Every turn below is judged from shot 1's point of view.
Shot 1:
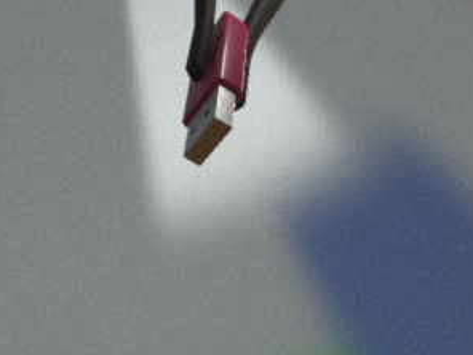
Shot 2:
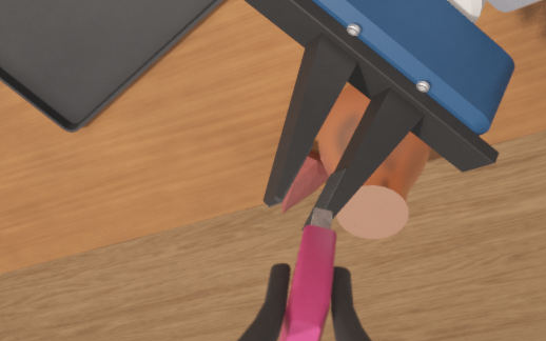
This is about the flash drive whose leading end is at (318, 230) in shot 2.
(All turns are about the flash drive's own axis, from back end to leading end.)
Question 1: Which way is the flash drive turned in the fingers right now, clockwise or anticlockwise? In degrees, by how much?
Anticlockwise, 10°
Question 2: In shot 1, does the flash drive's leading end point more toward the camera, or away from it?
Toward
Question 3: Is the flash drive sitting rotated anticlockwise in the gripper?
Yes
